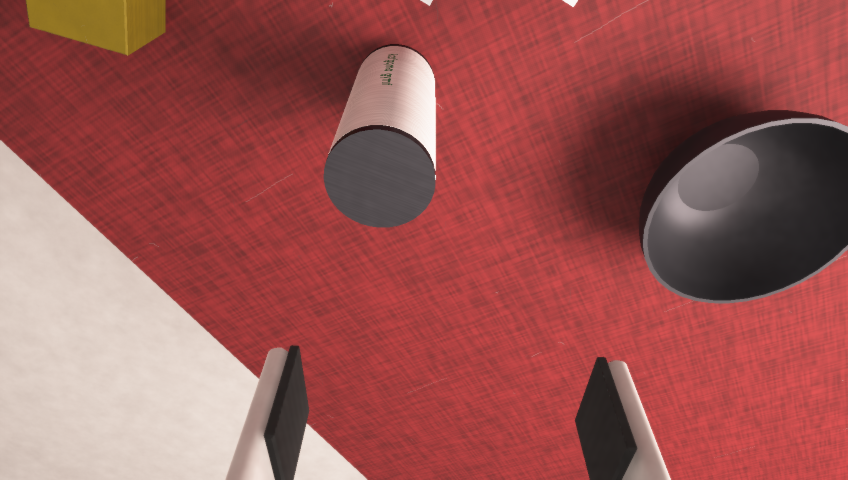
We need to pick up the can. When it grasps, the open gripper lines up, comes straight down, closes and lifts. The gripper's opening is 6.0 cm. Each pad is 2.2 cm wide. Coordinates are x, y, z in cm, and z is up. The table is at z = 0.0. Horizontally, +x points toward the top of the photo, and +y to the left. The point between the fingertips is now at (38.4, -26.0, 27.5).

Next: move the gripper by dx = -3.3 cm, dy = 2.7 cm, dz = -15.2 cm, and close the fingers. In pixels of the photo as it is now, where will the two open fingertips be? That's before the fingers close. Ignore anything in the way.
(321, 172) and (443, 177)

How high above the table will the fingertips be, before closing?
12.4 cm

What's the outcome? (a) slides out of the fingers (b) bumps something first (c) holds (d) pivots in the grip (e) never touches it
c

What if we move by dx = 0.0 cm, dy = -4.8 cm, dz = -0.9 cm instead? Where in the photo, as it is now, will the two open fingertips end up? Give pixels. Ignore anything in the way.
(522, 348) and (784, 358)

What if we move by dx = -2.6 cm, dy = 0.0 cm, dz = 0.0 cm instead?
(319, 447) and (565, 455)
